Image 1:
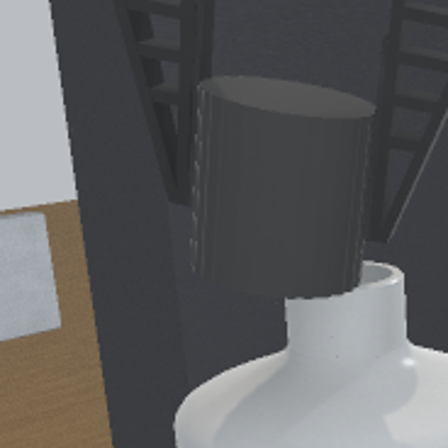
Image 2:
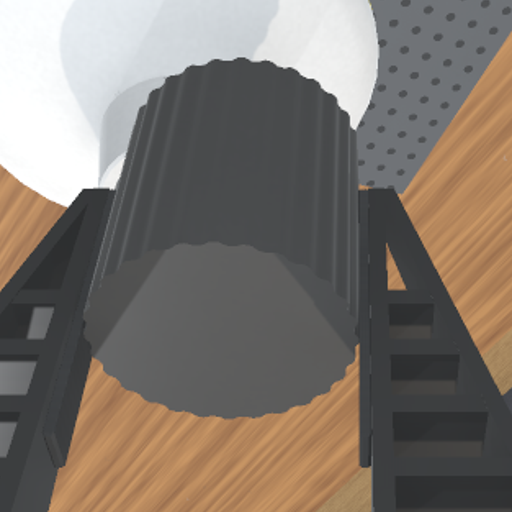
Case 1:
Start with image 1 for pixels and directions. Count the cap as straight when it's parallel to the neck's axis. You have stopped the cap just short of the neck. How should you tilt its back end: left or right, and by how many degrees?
Left, 9°

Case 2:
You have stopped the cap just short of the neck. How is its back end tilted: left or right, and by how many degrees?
Right, 9°

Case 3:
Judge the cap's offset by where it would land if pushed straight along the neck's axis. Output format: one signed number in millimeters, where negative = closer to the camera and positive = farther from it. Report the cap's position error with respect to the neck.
-6

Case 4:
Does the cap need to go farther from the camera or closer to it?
Farther from the camera, by 6 mm.

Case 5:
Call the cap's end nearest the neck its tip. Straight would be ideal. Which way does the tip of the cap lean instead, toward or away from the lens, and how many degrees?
Away from the lens, 5°

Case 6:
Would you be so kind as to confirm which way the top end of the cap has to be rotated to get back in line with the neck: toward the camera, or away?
Away

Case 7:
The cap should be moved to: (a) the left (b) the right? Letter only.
b

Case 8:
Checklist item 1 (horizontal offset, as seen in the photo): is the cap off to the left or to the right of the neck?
Left
